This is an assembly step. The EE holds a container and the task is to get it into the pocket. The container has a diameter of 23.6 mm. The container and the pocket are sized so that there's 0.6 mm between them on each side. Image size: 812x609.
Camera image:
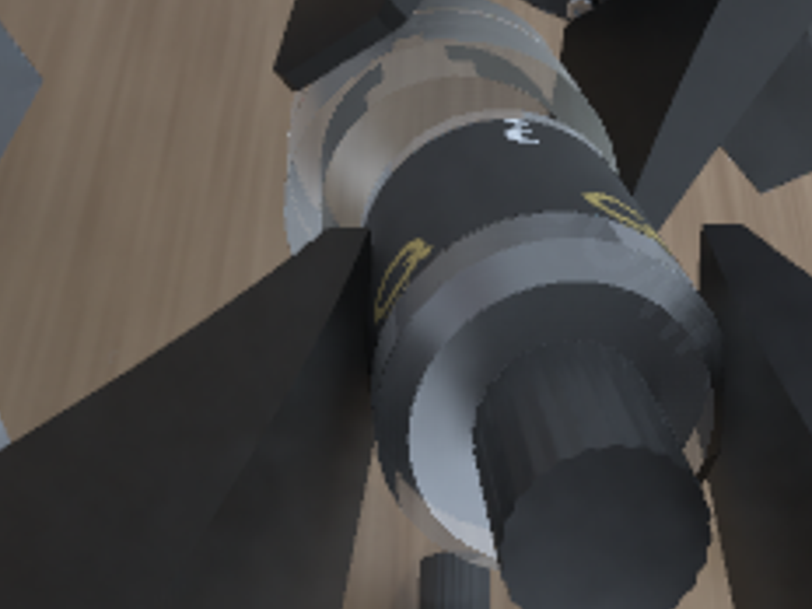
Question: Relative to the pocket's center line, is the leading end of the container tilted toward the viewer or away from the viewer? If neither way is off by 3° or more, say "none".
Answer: none

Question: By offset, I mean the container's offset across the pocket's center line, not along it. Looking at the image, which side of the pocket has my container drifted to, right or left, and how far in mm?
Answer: Right, 2.4 mm

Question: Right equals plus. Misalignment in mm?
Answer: 2.4 mm
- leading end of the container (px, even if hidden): [492, 231]
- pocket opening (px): [455, 203]
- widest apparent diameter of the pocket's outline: 267 px
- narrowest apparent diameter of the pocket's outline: 245 px
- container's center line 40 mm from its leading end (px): [588, 493]
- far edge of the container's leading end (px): [522, 327]
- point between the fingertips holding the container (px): [536, 326]
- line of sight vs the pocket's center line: 22°
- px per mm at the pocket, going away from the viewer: 10.0

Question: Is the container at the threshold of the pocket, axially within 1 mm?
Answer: no
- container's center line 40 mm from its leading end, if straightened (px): [586, 503]
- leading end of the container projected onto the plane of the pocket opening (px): [482, 201]
